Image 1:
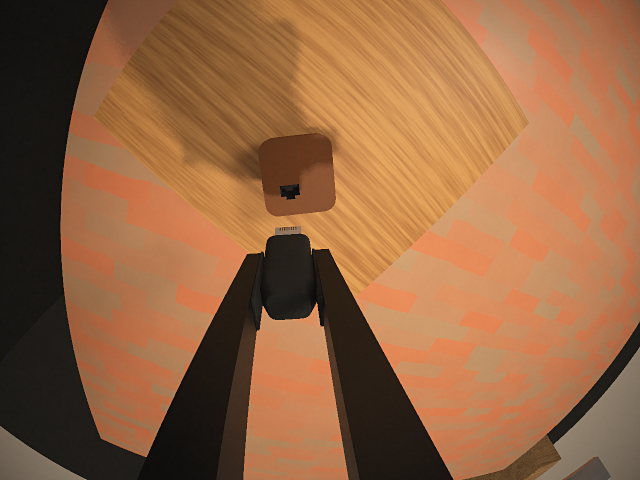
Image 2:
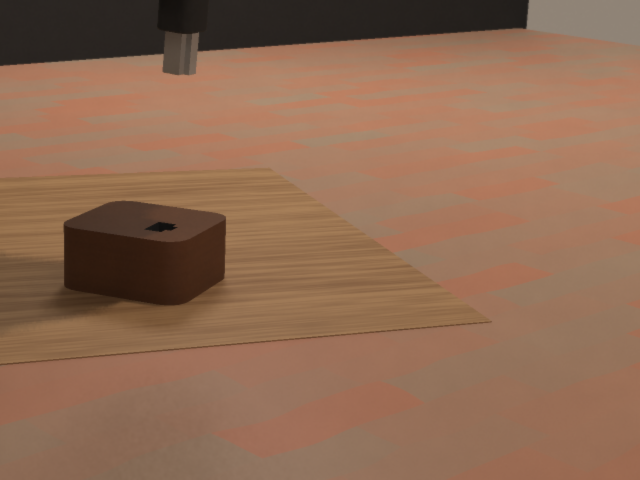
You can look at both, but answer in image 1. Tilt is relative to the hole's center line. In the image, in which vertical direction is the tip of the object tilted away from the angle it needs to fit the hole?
Up
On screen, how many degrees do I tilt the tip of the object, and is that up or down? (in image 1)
4°, down
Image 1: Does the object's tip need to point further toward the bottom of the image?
Yes
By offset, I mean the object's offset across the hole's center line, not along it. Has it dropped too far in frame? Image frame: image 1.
Yes
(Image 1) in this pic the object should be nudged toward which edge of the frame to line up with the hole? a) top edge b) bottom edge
a
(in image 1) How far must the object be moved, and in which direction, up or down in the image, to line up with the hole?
7 mm up
